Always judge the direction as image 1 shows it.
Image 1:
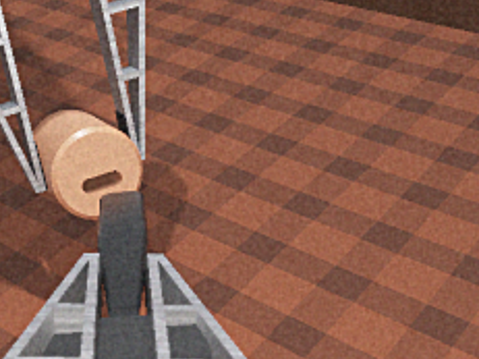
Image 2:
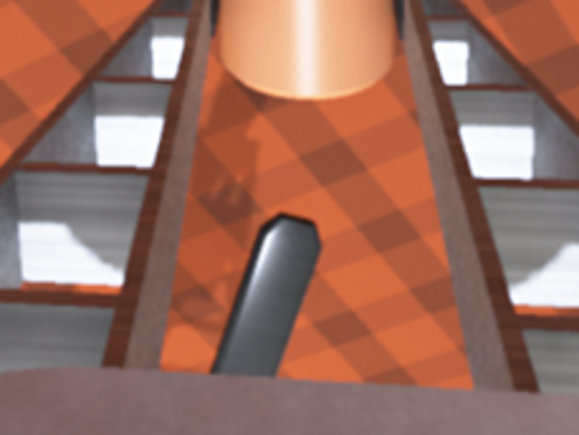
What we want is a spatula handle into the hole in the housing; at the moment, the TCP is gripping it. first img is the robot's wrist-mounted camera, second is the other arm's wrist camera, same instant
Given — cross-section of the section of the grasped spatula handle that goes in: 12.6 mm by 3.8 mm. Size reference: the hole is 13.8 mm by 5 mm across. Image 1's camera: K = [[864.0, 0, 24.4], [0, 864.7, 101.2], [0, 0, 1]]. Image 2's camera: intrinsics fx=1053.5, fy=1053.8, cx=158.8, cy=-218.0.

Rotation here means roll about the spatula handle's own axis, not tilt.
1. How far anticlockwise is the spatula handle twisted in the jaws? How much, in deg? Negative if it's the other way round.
5
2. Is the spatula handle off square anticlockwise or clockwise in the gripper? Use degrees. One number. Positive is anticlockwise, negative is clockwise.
5
